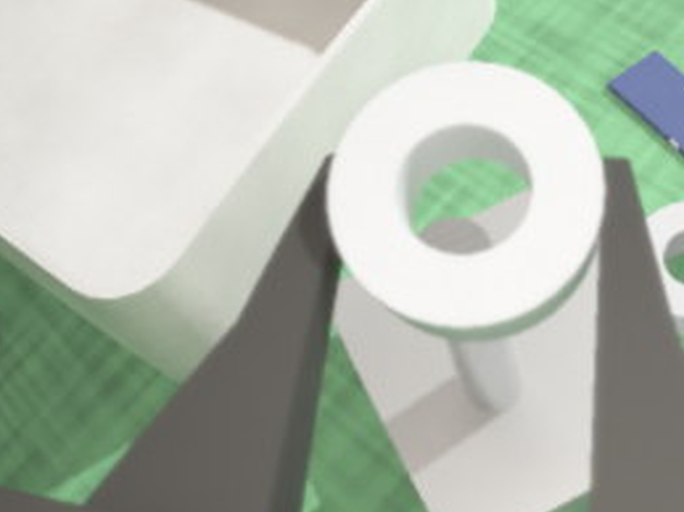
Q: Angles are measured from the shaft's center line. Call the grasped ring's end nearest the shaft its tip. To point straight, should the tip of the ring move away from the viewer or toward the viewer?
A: toward

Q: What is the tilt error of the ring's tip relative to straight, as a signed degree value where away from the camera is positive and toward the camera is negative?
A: +13.4°

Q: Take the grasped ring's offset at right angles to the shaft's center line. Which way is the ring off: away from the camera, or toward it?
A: toward

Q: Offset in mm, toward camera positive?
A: 10.3 mm

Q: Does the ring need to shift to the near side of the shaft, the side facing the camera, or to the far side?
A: far

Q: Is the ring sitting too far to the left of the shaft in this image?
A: No
